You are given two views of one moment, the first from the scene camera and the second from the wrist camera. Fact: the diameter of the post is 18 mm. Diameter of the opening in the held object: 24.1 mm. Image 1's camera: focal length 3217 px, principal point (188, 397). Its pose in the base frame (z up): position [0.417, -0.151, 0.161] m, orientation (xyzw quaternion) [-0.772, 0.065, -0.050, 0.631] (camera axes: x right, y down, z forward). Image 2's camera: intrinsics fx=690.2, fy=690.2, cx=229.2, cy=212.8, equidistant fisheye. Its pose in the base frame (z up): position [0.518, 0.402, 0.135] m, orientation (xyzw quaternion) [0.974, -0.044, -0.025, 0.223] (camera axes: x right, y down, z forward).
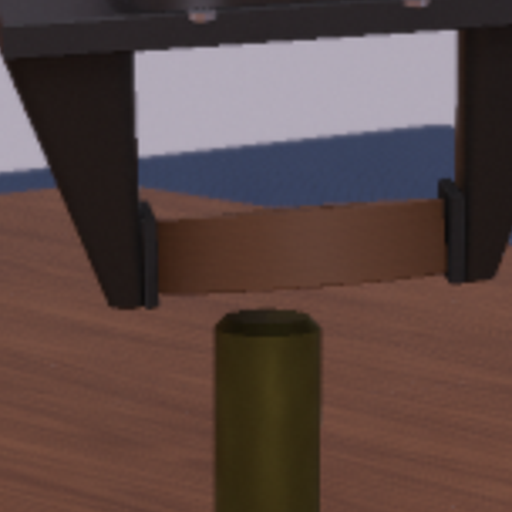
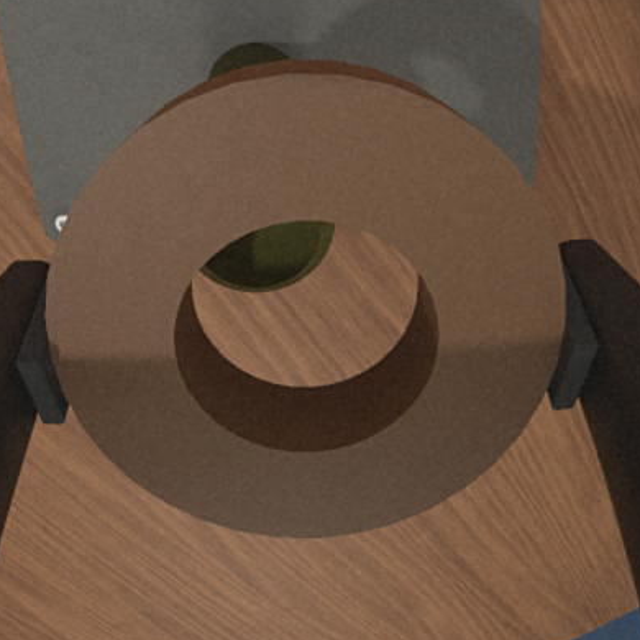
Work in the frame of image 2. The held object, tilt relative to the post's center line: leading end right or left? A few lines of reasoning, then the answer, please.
Leading end at (305, 291)
10 mm back along its center line: (306, 336)
If it were straight, that would be at (312, 348)
The difference has a component of 5.0 px left
At about 10.77 px/mm, that's 5.0 / 10.77 = 0.5 mm
Its back end leans asin(0.5 / 10) = 3° that way, so its leading end points right
Final answer: right
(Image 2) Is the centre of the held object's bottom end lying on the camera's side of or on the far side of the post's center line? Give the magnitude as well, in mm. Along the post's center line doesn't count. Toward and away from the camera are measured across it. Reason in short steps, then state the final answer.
Image 2: leading end at (305, 291), post at (255, 233)
Image 1: leading end at (300, 282), post at (267, 316)
Let g be the gap along the axis, d the offset away from image 2's camera, and s the offset to the right in image 2
s ≈ 4.9 mm
In image 2 it looks 6.2 mm out along the axis: 0.46 g + 0.88 d - 0.06 s = 6.2
In image 1 it looks 5.6 mm out along the axis: 0.98 g - 0.17 d + 0.03 s = 5.6
Solving: g = 6.3 mm, d = 4.1 mm
Final answer: far side, 4.1 mm
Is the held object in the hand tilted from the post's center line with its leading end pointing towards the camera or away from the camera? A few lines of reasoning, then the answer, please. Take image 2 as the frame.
If it were straight, the held object would be seen about 33° from end-on
It's seen about 25° from end-on
Its back end leans 33 - 25 = 8° towards the camera, so its leading end points away from the camera
Final answer: away
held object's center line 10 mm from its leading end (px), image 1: (296, 221)
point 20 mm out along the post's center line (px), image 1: (267, 196)
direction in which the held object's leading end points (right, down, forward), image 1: [0.07, 0.99, 0.08]
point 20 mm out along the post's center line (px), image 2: (256, 340)
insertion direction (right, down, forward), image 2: [0.03, -0.44, 0.90]
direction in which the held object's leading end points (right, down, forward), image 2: [0.09, -0.32, 0.94]
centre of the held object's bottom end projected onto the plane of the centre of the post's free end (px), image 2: (301, 261)
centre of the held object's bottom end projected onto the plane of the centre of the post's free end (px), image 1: (300, 319)
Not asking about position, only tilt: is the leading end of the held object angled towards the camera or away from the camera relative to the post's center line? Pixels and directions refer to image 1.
towards
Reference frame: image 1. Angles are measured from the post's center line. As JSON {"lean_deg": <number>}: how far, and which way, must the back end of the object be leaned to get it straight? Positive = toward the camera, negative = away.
{"lean_deg": 7}
